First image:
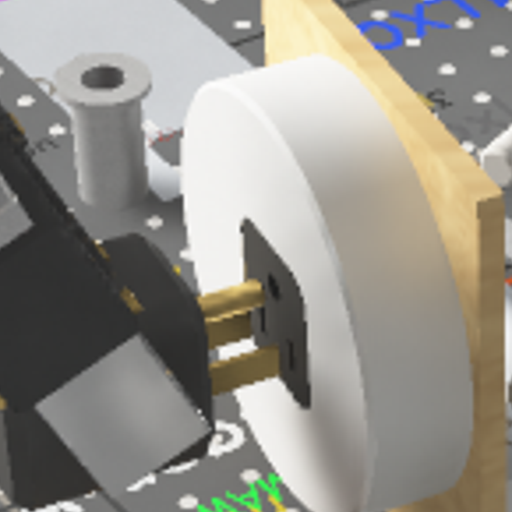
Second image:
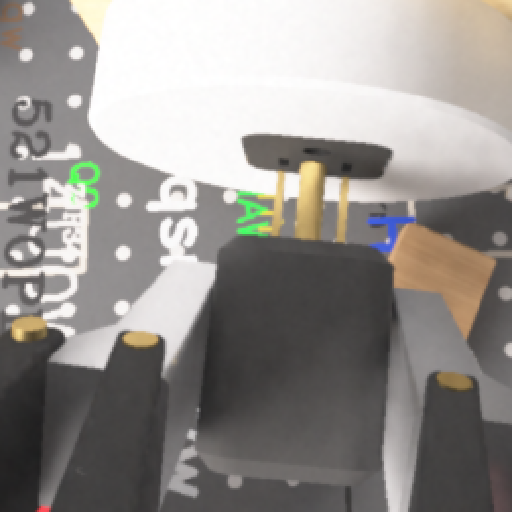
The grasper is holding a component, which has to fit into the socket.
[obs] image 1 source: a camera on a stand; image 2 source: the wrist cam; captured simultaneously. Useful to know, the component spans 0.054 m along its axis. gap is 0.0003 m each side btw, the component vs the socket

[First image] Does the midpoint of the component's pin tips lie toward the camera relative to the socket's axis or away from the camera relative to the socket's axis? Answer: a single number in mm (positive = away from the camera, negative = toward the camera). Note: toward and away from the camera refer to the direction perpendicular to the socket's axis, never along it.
0.2
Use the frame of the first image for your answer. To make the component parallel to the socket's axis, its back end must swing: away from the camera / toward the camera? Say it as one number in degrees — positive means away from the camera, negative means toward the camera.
0
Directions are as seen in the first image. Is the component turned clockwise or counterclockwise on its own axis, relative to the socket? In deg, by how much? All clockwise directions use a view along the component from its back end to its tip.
0 degrees
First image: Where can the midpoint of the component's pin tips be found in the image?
(263, 317)
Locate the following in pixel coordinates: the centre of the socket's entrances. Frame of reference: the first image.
(275, 314)
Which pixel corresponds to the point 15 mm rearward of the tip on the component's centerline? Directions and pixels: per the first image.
(186, 340)
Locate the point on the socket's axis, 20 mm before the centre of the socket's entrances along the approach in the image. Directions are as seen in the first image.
(172, 345)
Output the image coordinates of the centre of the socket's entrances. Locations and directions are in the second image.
(315, 159)
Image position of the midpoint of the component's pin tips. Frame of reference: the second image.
(313, 170)
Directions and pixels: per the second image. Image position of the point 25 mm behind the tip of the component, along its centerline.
(301, 300)
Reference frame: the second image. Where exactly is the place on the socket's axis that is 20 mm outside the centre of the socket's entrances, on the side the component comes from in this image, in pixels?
(306, 261)
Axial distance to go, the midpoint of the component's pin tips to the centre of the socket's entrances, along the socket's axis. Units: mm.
2.3 mm
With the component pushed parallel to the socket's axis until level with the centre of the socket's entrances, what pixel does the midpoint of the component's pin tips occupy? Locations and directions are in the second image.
(314, 158)
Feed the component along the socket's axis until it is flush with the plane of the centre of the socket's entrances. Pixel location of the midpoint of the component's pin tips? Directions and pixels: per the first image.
(275, 314)
